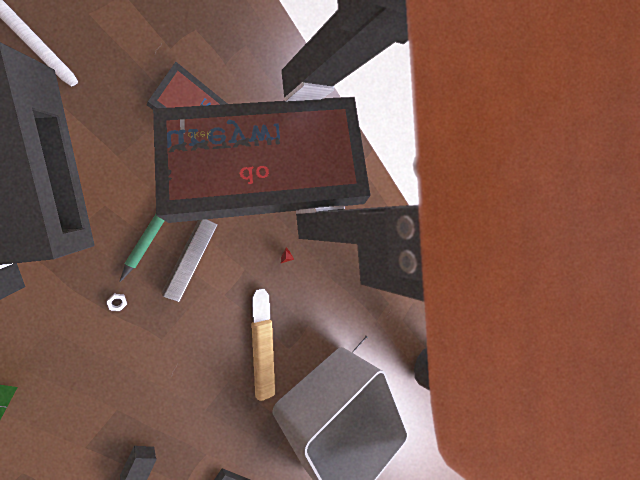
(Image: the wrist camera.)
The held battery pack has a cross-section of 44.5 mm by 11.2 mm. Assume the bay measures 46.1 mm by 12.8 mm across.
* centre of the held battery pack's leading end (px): (160, 166)
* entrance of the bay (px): (60, 173)
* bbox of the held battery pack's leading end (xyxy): [153, 108, 168, 223]
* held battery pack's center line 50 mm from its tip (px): (284, 156)
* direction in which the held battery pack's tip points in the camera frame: [-0.99, 0.11, -0.10]
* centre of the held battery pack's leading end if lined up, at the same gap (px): (164, 165)
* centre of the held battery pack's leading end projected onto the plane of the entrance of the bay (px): (54, 174)
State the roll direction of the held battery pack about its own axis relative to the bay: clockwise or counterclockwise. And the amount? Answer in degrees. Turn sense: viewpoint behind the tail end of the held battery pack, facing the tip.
clockwise, 21°
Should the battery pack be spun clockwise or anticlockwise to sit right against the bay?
anticlockwise
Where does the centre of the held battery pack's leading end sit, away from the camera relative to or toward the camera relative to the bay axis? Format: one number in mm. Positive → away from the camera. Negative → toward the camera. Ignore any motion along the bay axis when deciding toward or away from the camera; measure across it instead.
-4.0
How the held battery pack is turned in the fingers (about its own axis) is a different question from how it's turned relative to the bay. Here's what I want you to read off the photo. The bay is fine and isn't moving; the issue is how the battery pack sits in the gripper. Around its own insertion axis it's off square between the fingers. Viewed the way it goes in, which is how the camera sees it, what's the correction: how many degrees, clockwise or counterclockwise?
16 degrees counterclockwise
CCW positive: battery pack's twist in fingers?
-16°
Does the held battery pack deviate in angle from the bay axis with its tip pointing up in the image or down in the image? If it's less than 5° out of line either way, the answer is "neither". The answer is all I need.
neither
